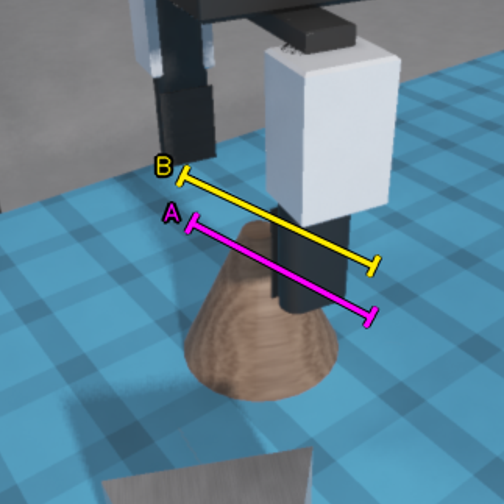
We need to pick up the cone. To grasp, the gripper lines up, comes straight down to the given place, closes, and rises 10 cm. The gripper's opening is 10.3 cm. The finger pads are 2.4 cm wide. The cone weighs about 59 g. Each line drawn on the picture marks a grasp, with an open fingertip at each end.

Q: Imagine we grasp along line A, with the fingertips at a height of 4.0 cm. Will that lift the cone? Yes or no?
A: Yes
